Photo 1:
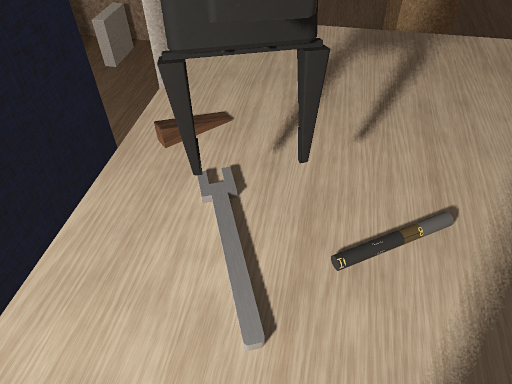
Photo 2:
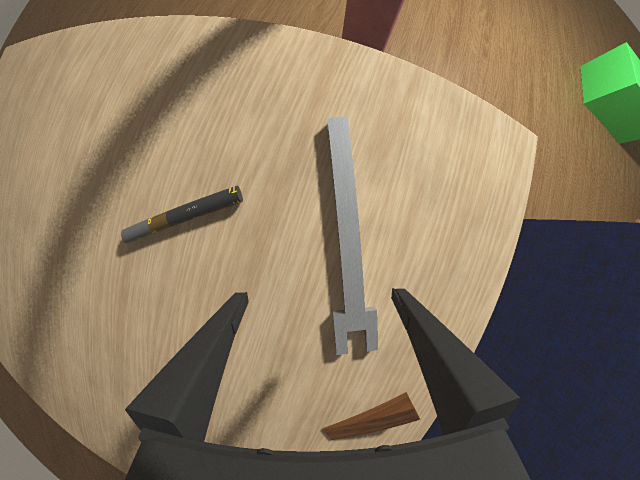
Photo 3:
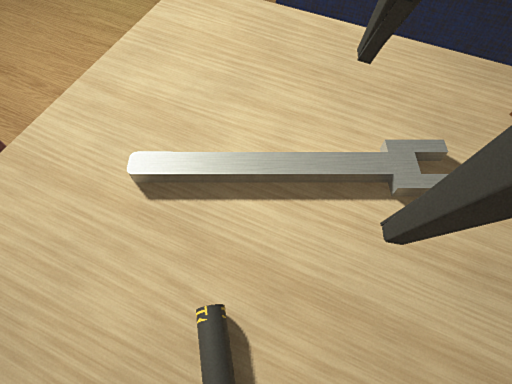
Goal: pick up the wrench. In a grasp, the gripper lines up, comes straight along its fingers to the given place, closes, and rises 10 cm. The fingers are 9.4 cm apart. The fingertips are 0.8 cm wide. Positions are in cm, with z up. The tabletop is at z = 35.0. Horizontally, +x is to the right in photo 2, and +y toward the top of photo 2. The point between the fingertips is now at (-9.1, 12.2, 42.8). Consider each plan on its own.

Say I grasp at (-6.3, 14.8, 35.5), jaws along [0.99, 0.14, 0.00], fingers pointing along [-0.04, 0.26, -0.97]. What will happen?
It's held firmly, and lifts cleanly.

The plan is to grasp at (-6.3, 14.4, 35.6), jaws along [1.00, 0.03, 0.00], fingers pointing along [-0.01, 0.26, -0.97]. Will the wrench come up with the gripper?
Yes

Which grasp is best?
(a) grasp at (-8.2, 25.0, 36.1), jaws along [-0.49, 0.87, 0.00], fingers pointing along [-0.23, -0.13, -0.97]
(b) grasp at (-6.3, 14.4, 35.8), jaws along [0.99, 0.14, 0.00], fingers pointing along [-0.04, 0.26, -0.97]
(b)
